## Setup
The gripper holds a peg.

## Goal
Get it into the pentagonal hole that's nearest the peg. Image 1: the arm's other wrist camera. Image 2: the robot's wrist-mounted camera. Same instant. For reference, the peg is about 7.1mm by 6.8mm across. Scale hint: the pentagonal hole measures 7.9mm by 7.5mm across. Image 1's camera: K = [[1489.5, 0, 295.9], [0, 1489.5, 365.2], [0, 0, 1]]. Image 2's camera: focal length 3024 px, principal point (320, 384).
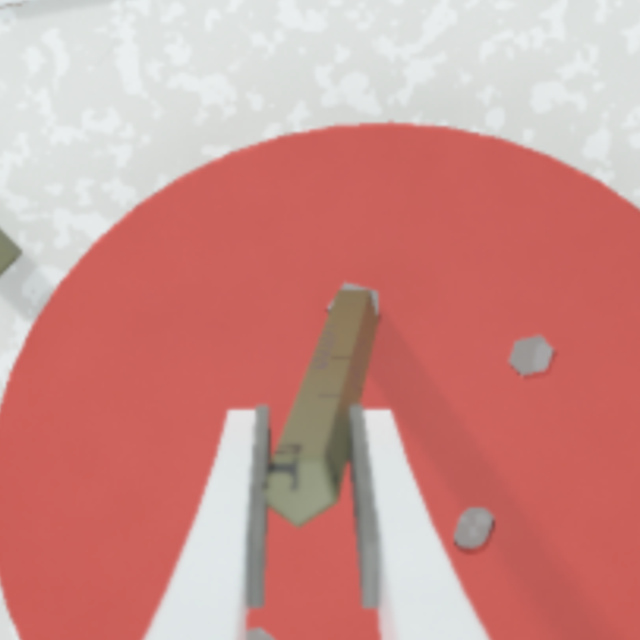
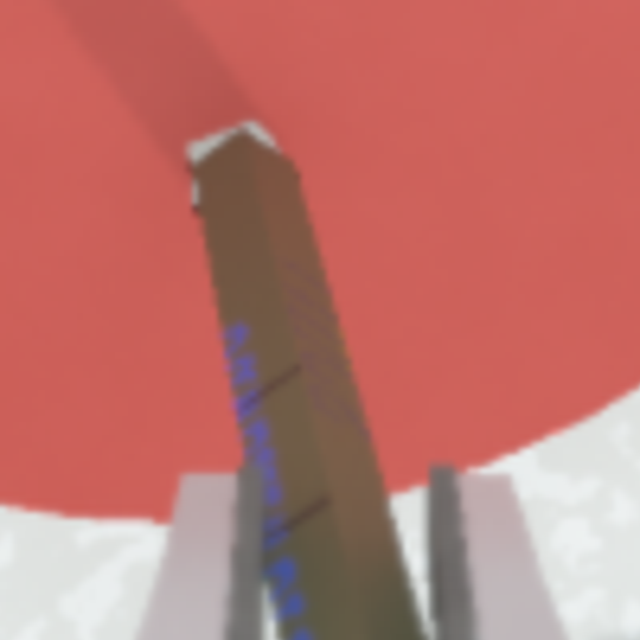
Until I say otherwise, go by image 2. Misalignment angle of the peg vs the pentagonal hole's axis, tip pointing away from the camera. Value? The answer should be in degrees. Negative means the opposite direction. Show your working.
If it were straight, the peg would be seen about 16° from end-on
It's seen about 20° from end-on
Its rear end leans 20 - 16 = 4° away from the camera, so its tip points toward the camera
Answer: -4
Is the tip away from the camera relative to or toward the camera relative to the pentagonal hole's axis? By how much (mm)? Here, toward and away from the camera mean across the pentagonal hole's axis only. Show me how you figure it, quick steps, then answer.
Image 2: tip at (242, 177), pentagonal hole at (239, 177)
Image 1: tip at (353, 310), pentagonal hole at (355, 309)
Let g be the gap along the axis, d the offset away from image 2's camera, and s the offset to the right in image 2
s ≈ 0.2 mm
In image 2 it looks 0.0 mm out along the axis: 0.27 g + 0.96 d = 0.0
In image 1 it looks 0.2 mm out along the axis: 0.25 g - 0.97 d - 0.02 s = 0.2
Solving: g = 0.4 mm, d = -0.1 mm
Answer: 0.1 mm toward
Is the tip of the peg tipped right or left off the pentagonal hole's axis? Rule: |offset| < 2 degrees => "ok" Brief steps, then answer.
Tip at (242, 177)
50 mm back along its center line: (312, 484)
If it were straight, that would be at (249, 436)
The difference has a component of 61.8 px right
At about 18.82 px/mm, that's 61.8 / 18.82 = 3.3 mm
Its rear end leans asin(3.3 / 50) = 4° that way, so its tip points left
Answer: Left
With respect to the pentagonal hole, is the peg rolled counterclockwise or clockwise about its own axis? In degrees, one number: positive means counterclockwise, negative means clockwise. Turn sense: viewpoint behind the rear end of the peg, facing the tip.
15
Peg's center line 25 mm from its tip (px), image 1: (341, 350)
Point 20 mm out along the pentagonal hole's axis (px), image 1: (356, 348)
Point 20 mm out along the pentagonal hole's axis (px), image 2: (241, 265)
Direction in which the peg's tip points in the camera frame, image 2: [-0.10, -0.39, 0.92]
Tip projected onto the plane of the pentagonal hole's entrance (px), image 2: (242, 175)
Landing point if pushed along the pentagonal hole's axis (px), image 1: (353, 309)
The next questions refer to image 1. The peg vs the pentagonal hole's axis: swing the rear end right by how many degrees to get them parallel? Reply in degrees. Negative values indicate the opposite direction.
4
